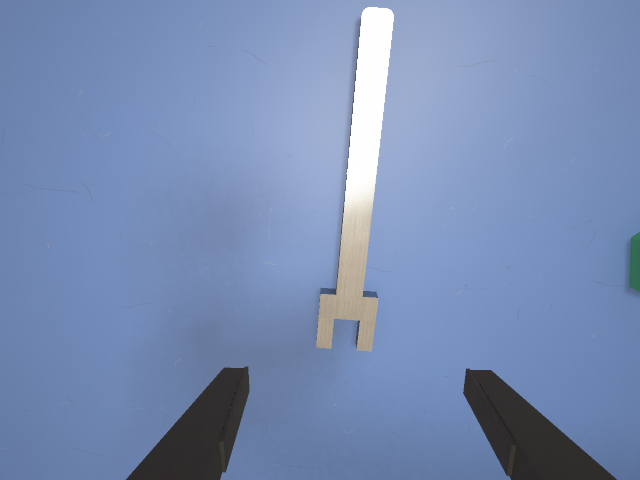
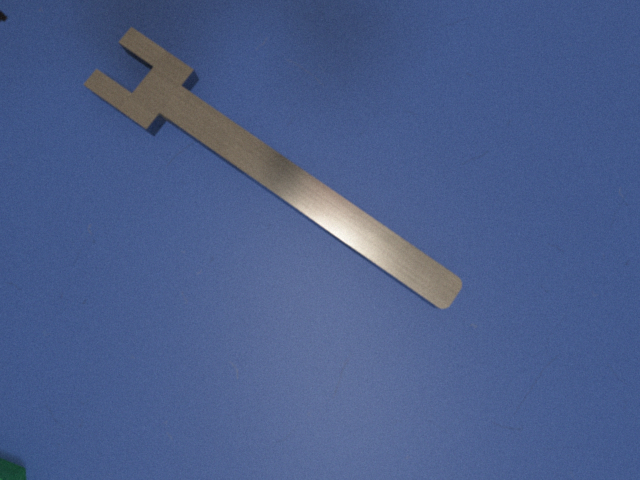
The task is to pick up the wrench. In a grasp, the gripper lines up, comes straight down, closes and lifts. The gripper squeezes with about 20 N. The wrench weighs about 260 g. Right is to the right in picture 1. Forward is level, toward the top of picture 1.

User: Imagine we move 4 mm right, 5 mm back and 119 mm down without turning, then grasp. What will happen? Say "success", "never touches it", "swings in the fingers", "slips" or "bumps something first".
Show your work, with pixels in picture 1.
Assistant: Open fingertips: [293, 265] and [402, 265]
Their height above the table: 3 mm
Way in: clear.
The fingers overlap it by 7 mm from their tips.
Width at the pads: 16 mm
Once gripped, the pads press on it about 5° from head-on.
Weight: about 260 g
Center of mass: [357, 212], 33 mm horizontally from the middle of where it's gripped
The pads can hold that.
Answer: success

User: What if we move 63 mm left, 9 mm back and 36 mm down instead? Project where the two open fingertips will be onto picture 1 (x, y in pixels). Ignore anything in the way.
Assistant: [114, 340] and [275, 342]

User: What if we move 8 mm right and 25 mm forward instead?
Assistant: [271, 302] and [500, 304]
